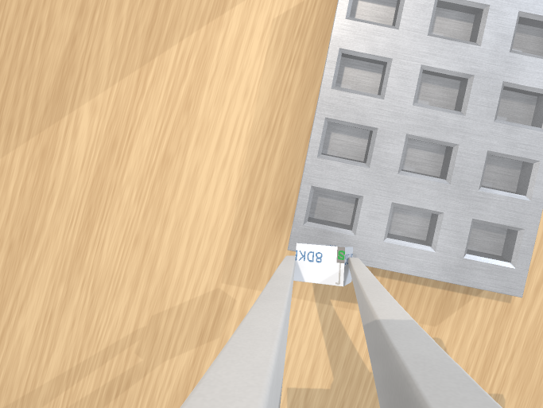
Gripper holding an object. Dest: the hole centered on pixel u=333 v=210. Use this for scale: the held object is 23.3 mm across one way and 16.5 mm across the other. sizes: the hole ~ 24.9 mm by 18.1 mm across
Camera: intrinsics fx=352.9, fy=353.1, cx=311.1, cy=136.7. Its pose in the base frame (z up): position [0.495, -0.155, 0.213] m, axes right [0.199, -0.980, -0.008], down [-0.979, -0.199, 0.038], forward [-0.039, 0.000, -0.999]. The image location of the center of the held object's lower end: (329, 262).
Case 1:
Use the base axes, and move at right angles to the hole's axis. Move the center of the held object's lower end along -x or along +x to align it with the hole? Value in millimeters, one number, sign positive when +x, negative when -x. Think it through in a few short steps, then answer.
Move right ≈ 6.0 mm, along [0.35, -0.94, 0.00]
Move farther from the camera ≈ -22.3 mm, along [-0.94, -0.35, 0.00]
x: 6.0 × 0.35 + -22.3 × -0.94 = 23.1 mm
Answer: 23.1

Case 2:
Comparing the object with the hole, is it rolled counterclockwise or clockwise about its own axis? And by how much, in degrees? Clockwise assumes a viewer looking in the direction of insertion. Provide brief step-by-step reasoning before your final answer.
Across its leading end, its midline runs from (328, 279) to (330, 245)
Matched to the hole, that would run from (325, 278) to (333, 245)
So it's rolled about 10° counterclockwise
Answer: 10 degrees counterclockwise

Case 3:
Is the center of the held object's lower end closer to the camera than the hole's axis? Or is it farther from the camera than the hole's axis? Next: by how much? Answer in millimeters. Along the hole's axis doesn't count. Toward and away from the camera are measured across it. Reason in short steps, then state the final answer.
Leading end at (329, 262), hole at (333, 210)
Gap along the axis ≈ 12.8 mm
Pushed straight in, it lands at (328, 252)
Its miss has a component of 40.8 px farther from the camera
Scale that way ≈ 1.83 px/mm
Offset = 40.8 / 1.83 = 22.3 mm
Answer: 22.3 mm farther

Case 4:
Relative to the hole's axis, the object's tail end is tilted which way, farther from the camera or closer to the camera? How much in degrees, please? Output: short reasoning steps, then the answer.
Leading end at (329, 262)
20 mm back along its center line: (319, 264)
If it were straight, that would be at (331, 279)
The difference has a component of 15.3 px closer to the camera
At about 2.18 px/mm, that's 15.3 / 2.18 = 7.0 mm
Its tail end leans asin(7.0 / 20) = 20° that way, so its leading end points farther from the camera
Answer: 20 degrees closer

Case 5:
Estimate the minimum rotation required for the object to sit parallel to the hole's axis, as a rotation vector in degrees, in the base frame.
[20, -15, 0]

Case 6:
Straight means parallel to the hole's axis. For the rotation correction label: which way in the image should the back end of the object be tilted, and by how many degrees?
Right, 13°

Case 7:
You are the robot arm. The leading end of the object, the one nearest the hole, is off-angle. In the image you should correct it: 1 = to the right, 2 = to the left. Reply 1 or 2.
2

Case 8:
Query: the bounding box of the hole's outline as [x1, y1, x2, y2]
[307, 190, 359, 231]

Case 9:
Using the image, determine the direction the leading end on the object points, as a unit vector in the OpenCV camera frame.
[0.28, 0.28, 0.92]

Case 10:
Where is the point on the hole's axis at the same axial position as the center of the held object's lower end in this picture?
(334, 217)
